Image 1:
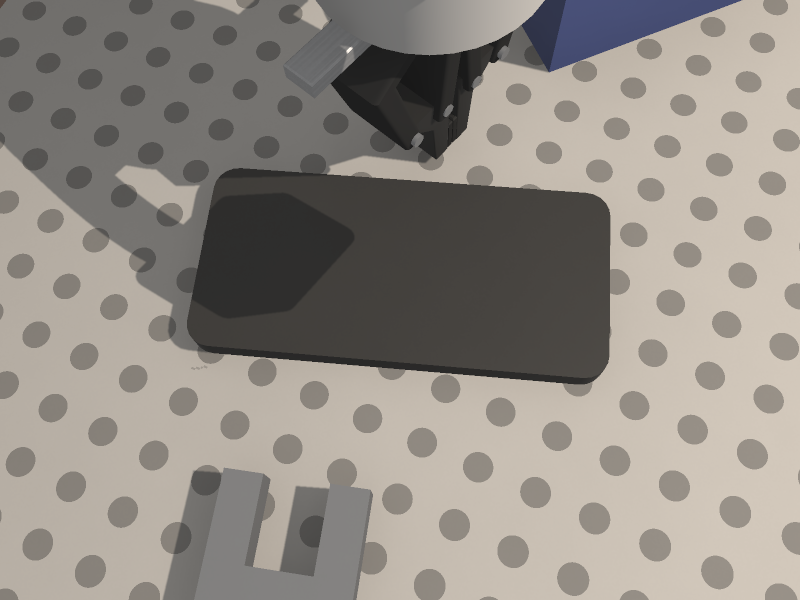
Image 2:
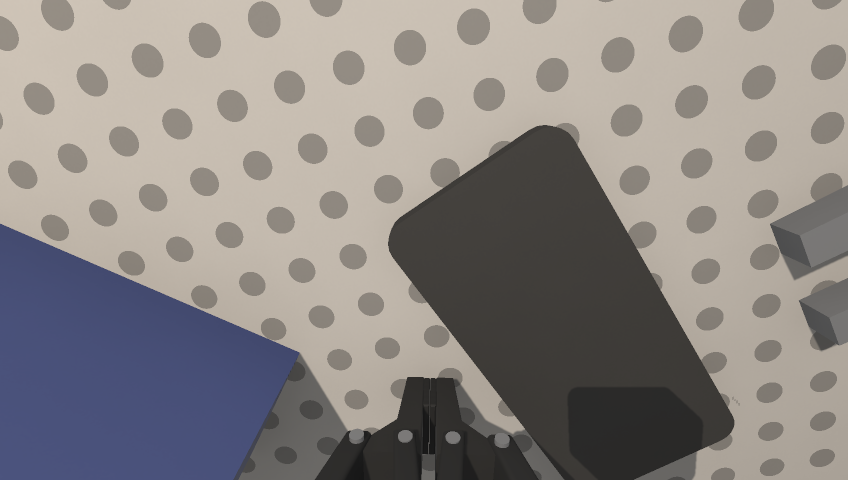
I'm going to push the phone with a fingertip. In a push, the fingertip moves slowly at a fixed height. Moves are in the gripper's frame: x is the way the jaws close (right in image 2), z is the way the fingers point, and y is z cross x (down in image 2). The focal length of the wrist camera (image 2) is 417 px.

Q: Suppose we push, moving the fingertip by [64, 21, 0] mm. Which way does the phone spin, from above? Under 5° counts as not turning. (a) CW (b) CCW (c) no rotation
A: b

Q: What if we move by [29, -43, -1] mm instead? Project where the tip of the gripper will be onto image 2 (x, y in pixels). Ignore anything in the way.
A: [512, 307]

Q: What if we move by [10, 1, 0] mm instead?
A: [456, 405]
